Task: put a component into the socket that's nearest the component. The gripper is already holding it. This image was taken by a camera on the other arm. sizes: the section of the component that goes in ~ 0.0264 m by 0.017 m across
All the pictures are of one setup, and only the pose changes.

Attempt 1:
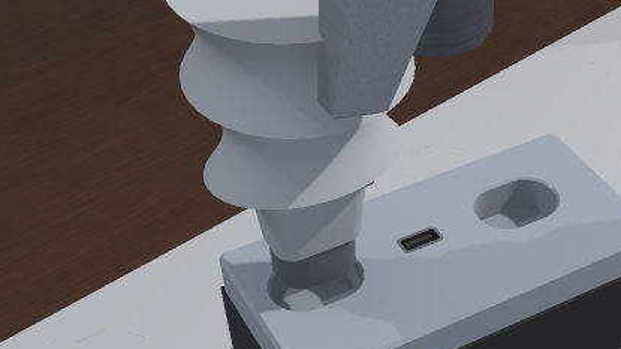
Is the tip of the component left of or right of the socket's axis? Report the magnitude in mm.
0.0 mm
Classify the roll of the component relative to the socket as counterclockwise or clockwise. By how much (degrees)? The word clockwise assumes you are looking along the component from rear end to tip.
0 degrees
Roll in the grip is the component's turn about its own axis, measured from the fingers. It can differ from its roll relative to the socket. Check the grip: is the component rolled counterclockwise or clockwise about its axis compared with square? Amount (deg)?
0 degrees

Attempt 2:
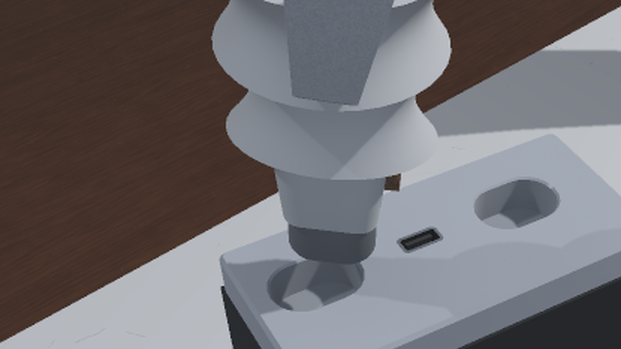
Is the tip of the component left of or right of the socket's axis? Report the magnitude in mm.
5.8 mm right
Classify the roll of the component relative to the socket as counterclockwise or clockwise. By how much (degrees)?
36 degrees clockwise
